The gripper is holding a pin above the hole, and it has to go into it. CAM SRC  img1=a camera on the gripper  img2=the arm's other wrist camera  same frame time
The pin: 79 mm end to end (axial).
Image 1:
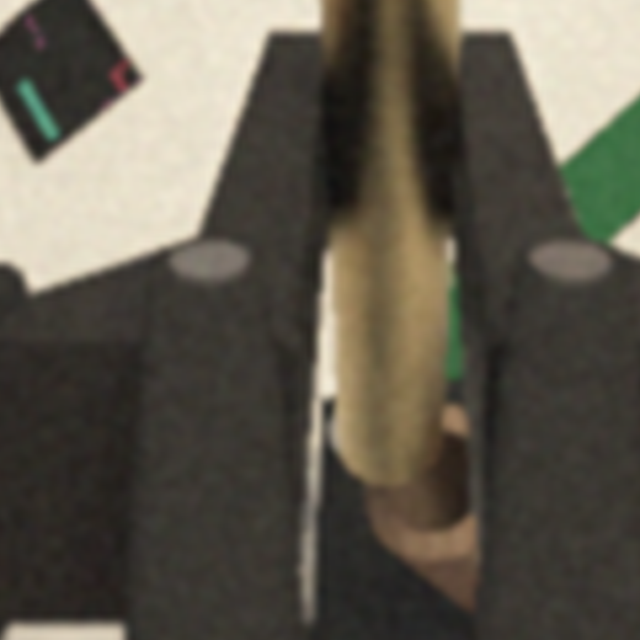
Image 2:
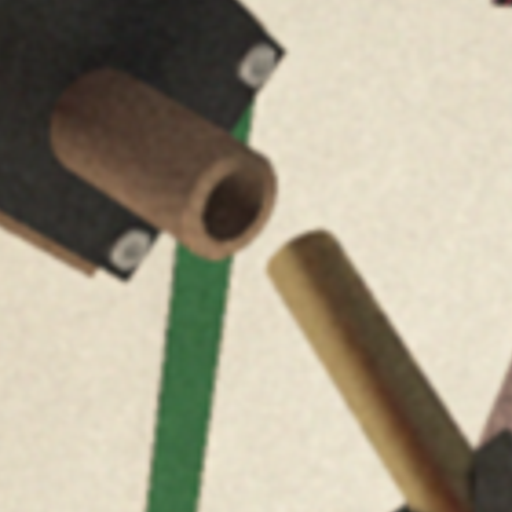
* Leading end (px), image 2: (301, 256)
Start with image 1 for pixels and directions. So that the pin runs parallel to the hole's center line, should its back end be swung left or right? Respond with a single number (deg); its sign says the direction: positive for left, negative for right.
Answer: +22
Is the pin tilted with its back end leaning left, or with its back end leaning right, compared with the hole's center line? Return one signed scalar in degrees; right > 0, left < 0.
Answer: +22
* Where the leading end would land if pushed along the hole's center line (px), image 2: (228, 210)
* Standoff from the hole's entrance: 15.0 mm
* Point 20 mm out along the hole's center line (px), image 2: (332, 268)
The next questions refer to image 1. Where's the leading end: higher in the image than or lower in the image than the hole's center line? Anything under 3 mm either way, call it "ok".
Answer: ok
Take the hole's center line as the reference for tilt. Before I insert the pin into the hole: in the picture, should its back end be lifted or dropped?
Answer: Dropped
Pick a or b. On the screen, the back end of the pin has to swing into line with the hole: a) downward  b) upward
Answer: a
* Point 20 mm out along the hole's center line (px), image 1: (363, 414)
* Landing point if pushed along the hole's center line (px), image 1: (443, 484)
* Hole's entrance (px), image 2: (233, 206)
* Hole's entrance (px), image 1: (435, 481)
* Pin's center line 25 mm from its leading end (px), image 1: (390, 303)
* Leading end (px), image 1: (390, 435)
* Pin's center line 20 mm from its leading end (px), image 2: (375, 372)
